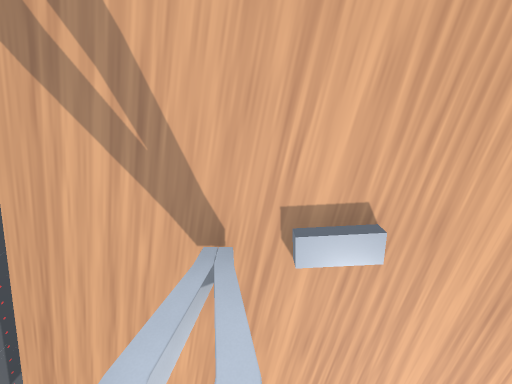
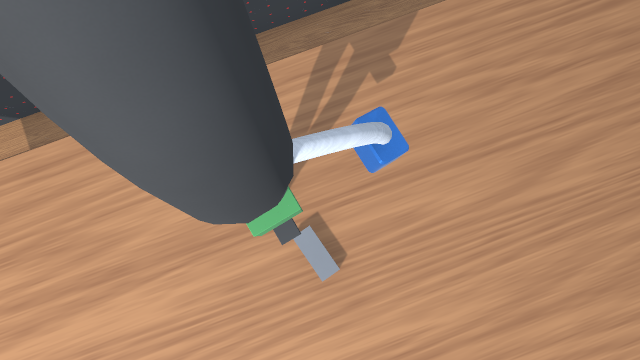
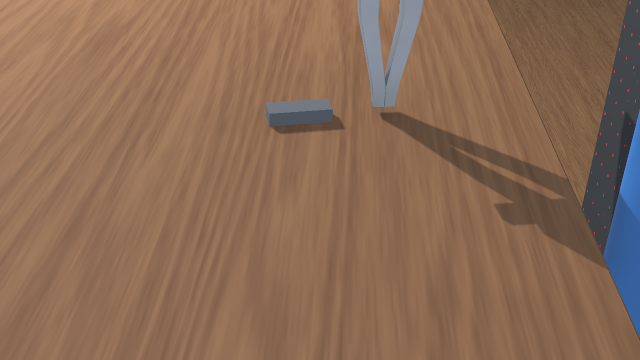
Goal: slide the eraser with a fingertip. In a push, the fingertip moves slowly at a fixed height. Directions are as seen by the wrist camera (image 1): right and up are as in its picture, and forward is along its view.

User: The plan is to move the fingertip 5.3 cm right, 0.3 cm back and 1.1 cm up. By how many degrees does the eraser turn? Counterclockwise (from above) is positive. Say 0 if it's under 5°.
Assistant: -8
